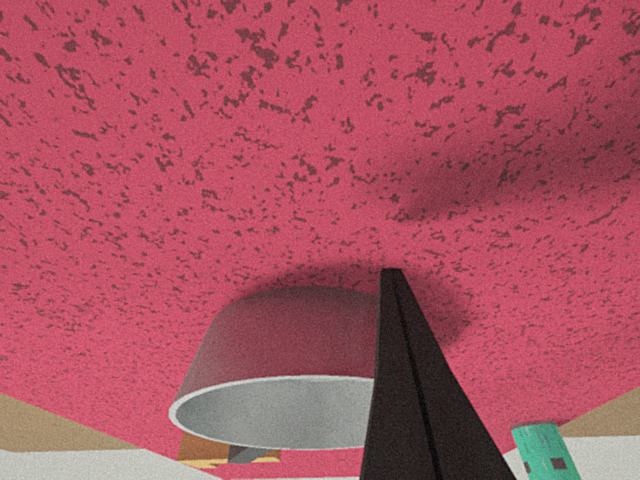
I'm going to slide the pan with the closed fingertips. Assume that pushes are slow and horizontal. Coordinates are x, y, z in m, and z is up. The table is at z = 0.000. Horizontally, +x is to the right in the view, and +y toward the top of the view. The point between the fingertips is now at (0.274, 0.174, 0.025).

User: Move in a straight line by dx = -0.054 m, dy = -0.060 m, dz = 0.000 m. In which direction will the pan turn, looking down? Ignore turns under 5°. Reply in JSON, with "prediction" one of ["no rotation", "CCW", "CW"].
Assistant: {"prediction": "CCW"}

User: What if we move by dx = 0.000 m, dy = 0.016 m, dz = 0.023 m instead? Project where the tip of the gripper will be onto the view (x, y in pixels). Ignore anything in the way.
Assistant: (410, 300)

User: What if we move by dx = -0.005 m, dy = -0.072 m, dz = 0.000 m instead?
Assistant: (358, 350)
